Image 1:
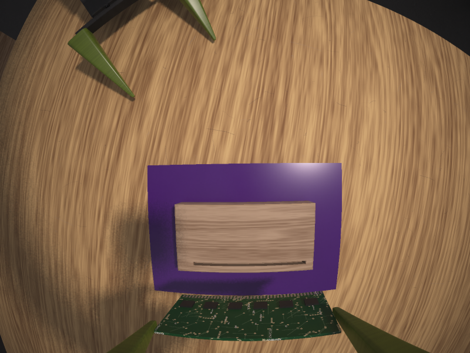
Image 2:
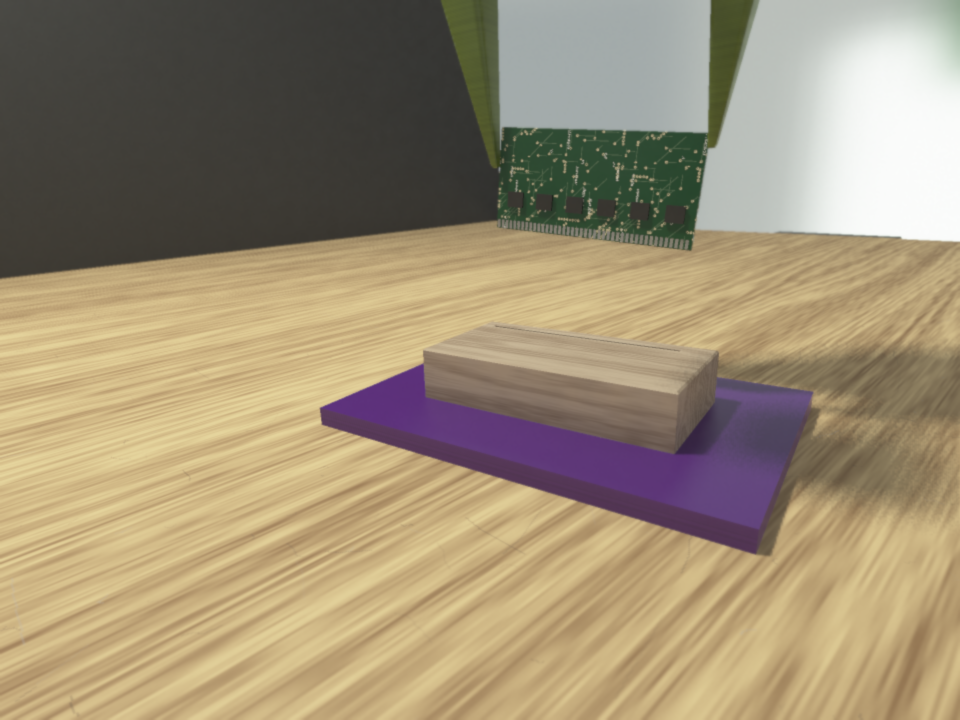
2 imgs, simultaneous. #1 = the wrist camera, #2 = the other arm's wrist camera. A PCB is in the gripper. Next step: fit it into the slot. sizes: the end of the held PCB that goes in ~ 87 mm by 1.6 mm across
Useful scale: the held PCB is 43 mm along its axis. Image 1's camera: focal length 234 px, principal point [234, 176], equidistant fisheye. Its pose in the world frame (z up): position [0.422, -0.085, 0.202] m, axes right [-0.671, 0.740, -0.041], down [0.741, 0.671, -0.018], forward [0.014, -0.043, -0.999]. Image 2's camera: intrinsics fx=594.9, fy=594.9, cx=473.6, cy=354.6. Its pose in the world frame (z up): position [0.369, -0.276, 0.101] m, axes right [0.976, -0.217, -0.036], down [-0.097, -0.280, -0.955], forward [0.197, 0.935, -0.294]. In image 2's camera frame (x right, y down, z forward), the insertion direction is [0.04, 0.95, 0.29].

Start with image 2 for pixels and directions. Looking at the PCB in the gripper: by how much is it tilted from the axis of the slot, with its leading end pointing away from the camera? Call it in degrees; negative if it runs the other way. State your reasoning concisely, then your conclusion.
If it were straight, the PCB would be seen about 84° from end-on
It's seen about 81° from end-on
Its tail end leans 84 - 81 = 3° closer to the camera, so its leading end points farther from the camera
Answer: 3

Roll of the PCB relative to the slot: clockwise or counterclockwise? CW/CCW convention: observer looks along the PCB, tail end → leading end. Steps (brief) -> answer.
Across its leading end, its midline runs from [501, 227] to [686, 250]
Matched to the slot, that would run from [504, 227] to [684, 250]
So it's rolled about 3° counterclockwise
Answer: counterclockwise

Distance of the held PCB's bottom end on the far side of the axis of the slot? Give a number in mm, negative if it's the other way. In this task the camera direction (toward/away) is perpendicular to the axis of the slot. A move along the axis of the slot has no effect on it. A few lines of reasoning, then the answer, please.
Image 2: leading end at [586, 238], slot at [579, 336]
Image 1: leading end at [250, 296], slot at [249, 264]
Let g be the gap along the axis, d the offset away from image 2's camera, and s the offset to the right in image 2
s ≈ 2.6 mm
In image 2 it looks 42.2 mm out along the axis: 0.96 g + 0.27 d = 42.2
In image 1 it looks 20.2 mm out along the axis: 0.35 g + 0.87 d + 0.34 s = 20.2
Solving: g = 42.5 mm, d = 5.1 mm
Answer: 5.1

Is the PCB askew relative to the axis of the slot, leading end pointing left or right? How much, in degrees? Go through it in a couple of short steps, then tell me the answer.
Leading end at [586, 238]
30 mm back along its center line: [594, 164]
If it were straight, that would be at [588, 164]
The difference has a component of 5.8 px right
At about 2.48 px/mm, that's 5.8 / 2.48 = 2.3 mm
Its tail end leans asin(2.3 / 30) = 4° that way, so its leading end points left
Answer: left, 4°

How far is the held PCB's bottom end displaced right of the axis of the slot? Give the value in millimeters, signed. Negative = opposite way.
2.6

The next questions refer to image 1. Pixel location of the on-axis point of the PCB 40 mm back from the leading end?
[244, 335]

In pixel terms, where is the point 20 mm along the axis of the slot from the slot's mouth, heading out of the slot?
[250, 274]

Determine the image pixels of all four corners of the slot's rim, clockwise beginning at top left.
[194, 262], [304, 261], [304, 264], [195, 265]

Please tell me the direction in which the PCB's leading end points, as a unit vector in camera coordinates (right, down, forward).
[0.13, 0.02, 0.99]

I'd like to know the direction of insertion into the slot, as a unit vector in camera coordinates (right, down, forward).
[0.04, 0.02, 1.00]

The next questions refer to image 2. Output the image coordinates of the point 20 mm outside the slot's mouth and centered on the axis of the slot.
[579, 292]

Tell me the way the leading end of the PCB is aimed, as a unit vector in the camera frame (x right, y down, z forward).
[-0.03, 0.94, 0.35]

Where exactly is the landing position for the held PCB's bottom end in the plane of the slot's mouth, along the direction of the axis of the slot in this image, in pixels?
[584, 333]

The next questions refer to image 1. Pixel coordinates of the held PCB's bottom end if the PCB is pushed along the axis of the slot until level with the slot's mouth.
[249, 271]

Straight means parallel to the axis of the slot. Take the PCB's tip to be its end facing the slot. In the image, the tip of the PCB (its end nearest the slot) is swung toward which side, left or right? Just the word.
right

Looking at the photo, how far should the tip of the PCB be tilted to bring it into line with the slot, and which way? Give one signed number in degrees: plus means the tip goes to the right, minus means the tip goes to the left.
-5°
